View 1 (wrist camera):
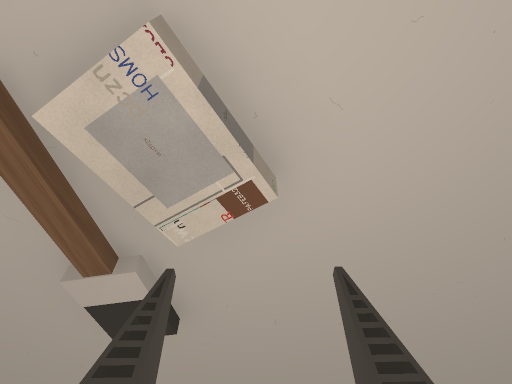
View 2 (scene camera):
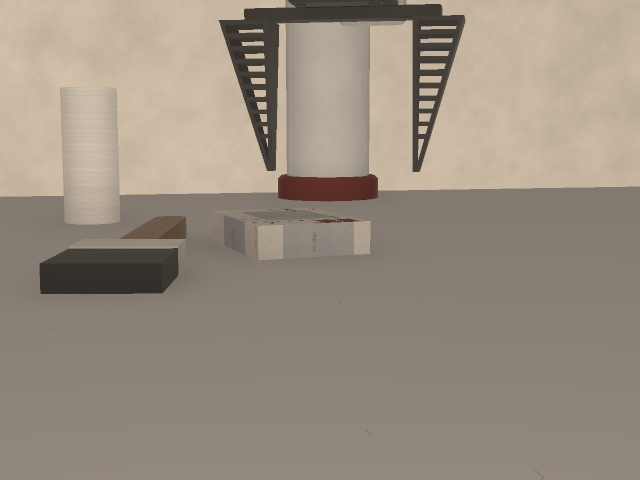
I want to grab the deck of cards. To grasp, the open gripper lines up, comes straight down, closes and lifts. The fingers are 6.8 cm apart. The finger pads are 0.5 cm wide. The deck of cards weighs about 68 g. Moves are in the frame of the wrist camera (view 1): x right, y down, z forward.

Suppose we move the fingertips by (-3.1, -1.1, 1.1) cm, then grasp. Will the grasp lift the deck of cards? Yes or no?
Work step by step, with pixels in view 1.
Open fingertips: (114, 243) and (261, 241)
Their height above the table: 2.8 cm
Way in: clear.
Between the pads: nothing. They close 1.1 cm short of it.
Answer: No

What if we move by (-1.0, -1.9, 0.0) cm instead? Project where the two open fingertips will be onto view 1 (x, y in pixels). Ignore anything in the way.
(152, 227) and (310, 225)

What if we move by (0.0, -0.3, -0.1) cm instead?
(174, 266) and (333, 264)

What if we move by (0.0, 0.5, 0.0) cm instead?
(175, 284) and (333, 282)

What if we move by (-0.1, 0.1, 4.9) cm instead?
(195, 252) and (311, 251)

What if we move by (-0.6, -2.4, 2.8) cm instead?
(177, 211) and (308, 210)
